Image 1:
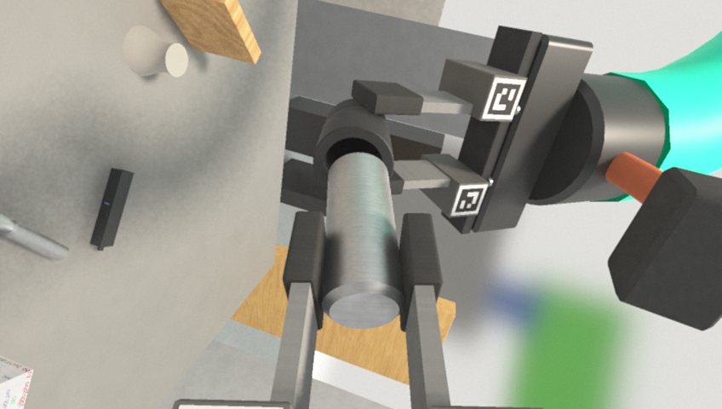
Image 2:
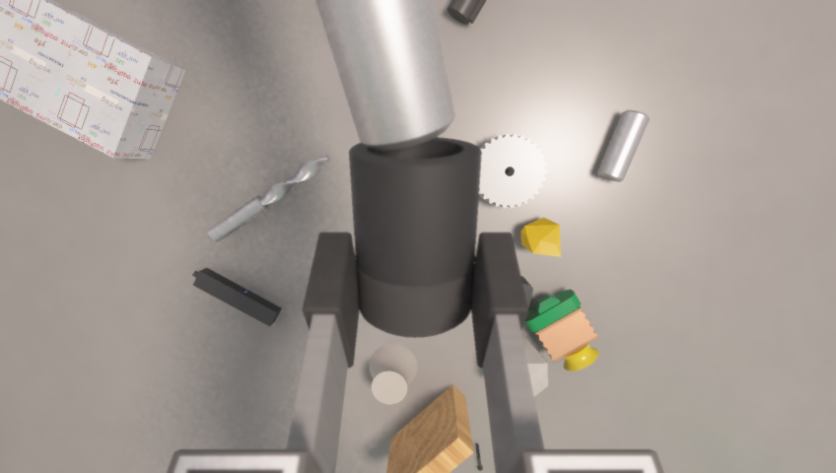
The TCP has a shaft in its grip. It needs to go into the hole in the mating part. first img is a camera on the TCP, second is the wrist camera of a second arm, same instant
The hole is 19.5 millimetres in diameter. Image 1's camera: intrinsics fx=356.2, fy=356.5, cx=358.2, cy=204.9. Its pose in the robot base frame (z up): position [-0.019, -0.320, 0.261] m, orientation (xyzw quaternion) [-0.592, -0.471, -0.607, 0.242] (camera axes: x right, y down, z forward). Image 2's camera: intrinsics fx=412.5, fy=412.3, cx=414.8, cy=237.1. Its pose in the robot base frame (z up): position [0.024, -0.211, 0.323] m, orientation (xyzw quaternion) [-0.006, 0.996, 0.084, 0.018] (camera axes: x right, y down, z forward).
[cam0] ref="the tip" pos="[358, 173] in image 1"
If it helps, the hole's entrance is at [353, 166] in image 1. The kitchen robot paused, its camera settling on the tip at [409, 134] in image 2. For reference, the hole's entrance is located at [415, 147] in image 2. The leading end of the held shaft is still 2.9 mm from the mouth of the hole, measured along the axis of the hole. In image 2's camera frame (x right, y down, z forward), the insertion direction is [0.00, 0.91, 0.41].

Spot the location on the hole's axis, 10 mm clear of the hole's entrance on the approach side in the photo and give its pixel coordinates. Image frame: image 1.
[352, 179]

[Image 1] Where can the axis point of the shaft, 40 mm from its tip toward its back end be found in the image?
[362, 278]

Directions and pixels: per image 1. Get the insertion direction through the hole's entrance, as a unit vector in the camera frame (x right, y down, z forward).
[0.02, -0.50, 0.87]

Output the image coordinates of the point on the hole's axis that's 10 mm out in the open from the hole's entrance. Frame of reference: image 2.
[415, 95]

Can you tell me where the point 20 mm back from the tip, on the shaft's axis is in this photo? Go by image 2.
[380, 22]

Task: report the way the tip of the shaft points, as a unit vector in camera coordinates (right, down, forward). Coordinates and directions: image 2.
[0.24, 0.85, 0.47]

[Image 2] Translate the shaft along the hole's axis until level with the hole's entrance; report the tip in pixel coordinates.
[409, 149]

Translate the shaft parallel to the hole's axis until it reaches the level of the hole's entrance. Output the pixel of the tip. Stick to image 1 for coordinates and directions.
[358, 170]

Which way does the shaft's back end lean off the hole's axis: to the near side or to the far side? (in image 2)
Near side

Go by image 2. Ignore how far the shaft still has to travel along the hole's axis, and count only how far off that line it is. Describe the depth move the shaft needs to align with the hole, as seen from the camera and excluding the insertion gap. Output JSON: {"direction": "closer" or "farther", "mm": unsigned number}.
{"direction": "farther", "mm": 1.8}

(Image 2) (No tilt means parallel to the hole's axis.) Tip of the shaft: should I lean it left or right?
Left.

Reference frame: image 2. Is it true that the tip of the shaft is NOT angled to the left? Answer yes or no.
yes

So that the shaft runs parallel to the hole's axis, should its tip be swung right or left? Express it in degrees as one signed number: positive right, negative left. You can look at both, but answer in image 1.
3.8

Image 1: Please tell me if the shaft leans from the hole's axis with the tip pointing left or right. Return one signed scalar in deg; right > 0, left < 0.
-3.8
